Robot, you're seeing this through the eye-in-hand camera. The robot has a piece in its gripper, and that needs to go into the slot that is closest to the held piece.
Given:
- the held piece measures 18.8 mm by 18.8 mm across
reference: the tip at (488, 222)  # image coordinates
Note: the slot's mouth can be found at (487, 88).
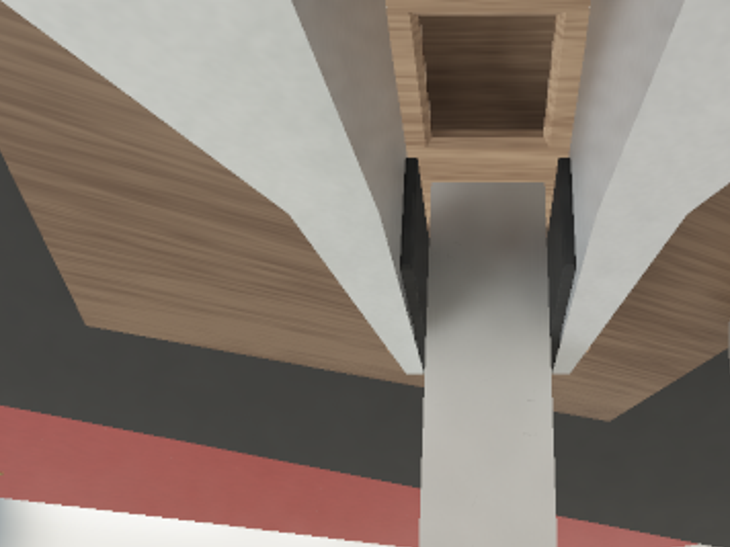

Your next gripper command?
It's lined up and straight, so slide it straight in.

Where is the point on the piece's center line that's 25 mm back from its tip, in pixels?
(488, 345)

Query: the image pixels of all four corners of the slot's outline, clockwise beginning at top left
(418, 20), (557, 20), (543, 142), (431, 142)

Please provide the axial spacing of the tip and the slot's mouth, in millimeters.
32.2

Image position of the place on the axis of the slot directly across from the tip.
(487, 223)

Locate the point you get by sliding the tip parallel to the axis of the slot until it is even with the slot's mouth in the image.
(488, 87)

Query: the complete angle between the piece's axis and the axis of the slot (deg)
0
